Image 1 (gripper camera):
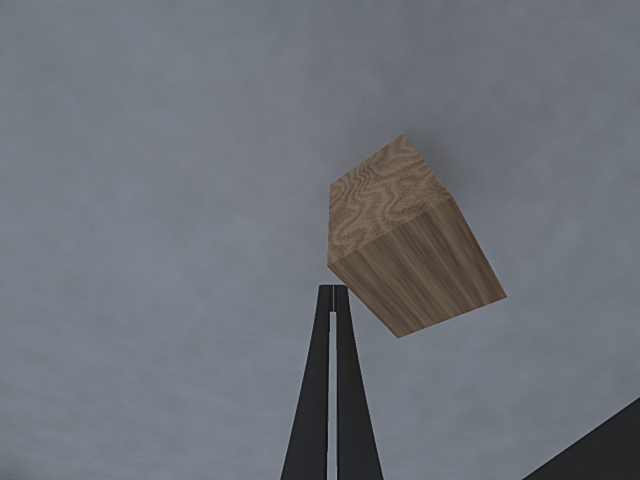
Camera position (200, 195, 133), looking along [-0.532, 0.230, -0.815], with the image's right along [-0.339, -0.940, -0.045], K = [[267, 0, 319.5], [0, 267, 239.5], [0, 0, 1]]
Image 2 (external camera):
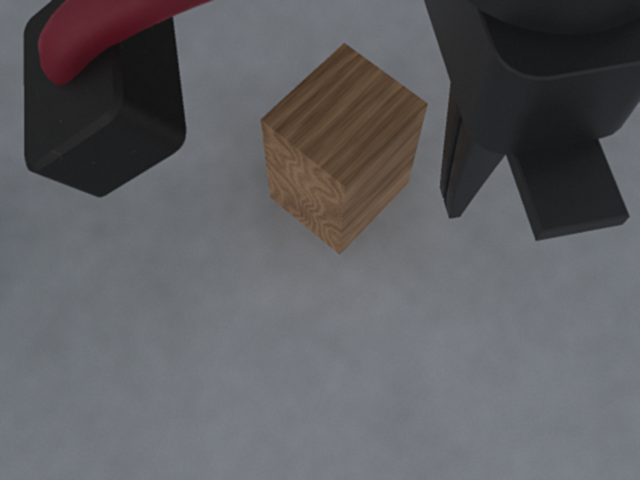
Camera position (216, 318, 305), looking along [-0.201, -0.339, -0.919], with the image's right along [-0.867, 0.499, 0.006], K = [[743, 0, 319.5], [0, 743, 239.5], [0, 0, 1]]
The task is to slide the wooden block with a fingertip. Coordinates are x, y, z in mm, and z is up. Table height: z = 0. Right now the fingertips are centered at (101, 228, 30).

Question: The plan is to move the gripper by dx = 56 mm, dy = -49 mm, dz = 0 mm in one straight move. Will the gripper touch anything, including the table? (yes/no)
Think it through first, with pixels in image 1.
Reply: Path of the gripper's tip: (333, 287) to (409, 160)
Height above the table: 30 mm to 30 mm
After 18 mm, a finger hits the wooden block at (375, 315).
Answer: yes
